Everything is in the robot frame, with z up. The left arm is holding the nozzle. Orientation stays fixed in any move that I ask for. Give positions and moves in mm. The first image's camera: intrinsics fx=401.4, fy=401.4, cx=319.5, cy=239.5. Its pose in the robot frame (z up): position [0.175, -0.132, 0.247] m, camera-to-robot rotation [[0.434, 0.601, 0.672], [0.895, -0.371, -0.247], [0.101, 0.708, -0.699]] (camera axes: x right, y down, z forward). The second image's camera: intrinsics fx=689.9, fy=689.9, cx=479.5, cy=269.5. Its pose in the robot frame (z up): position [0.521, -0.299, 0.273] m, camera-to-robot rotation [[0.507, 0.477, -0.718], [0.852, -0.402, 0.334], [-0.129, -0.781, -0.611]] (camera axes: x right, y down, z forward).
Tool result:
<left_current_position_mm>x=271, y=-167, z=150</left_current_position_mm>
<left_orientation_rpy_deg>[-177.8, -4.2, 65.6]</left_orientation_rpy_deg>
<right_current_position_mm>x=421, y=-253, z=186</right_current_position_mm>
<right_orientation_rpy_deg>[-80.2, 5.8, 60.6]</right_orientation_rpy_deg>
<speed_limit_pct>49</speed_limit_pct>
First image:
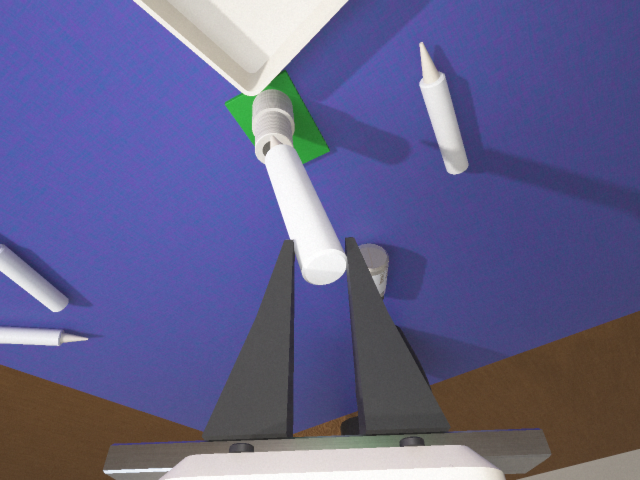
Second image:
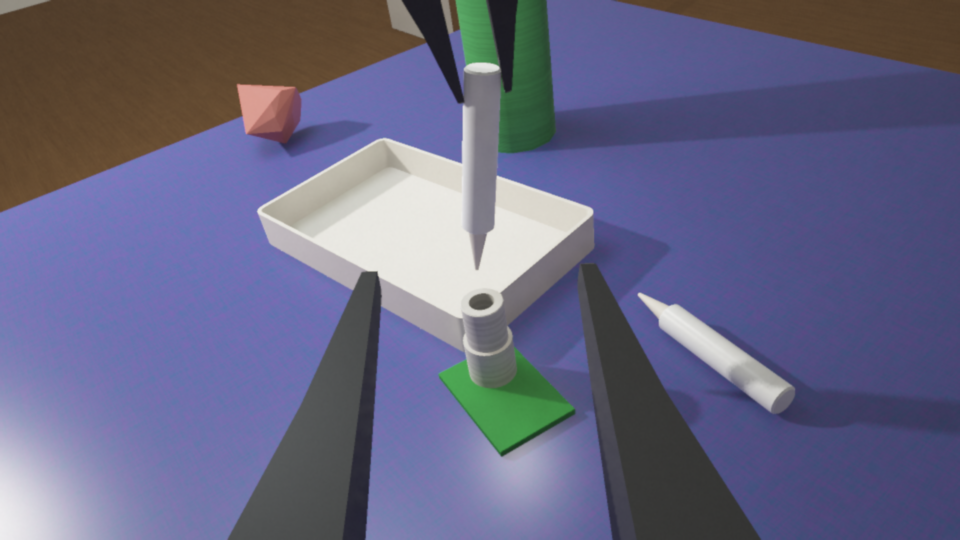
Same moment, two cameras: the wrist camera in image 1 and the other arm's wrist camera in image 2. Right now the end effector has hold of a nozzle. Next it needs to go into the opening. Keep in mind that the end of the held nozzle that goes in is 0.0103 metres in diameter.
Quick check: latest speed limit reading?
49%

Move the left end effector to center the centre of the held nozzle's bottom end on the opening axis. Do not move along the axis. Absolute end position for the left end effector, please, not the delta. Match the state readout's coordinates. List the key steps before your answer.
Now at x=271, y=-167, z=150
Move by x=13, y=-6, z=0
x: 271 + 13 = 284
y: -167 - 6 = -173
z: 150 + 0 = 150
=> x=284, y=-173, z=150

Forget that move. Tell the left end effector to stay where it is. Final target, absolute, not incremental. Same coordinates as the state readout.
x=271, y=-167, z=150
